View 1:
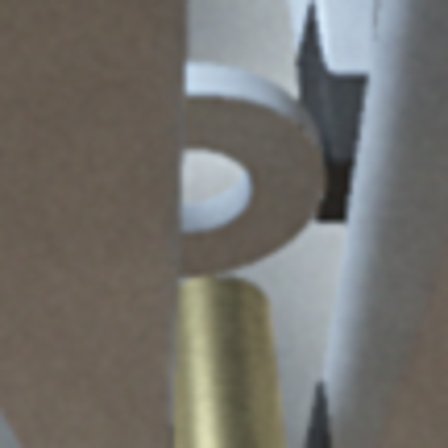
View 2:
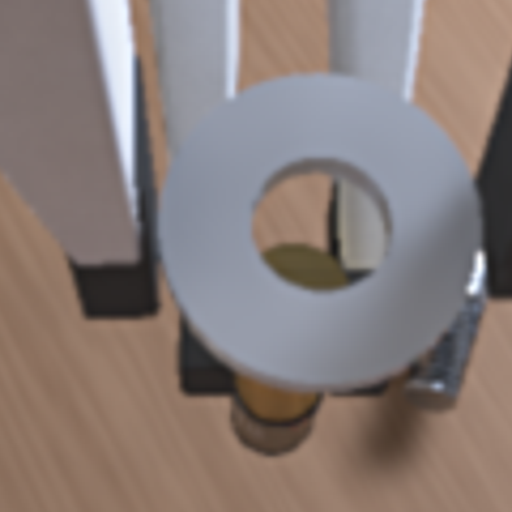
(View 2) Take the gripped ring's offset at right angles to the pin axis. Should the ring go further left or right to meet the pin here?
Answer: left

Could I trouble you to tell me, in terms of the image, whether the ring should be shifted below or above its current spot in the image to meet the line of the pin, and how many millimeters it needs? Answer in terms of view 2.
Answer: Below, 2.2 mm

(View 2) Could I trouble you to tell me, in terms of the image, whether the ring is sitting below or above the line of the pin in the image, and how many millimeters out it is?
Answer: Above, 2.2 mm
